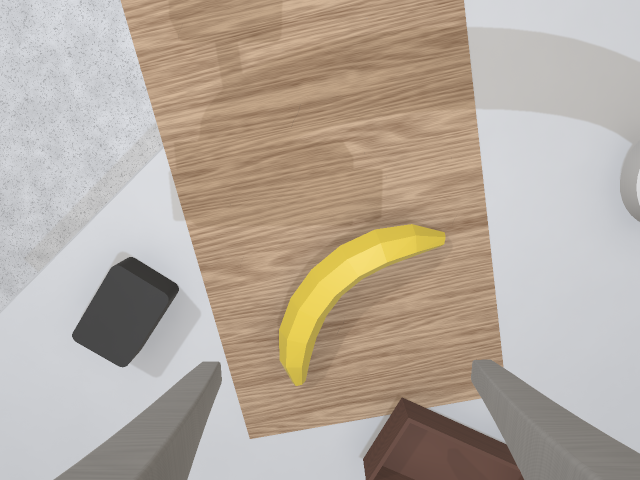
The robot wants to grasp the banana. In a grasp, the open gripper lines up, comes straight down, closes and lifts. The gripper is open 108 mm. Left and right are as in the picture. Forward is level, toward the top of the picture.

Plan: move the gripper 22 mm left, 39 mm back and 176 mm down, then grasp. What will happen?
It's held firmly, and lifts cleanly.
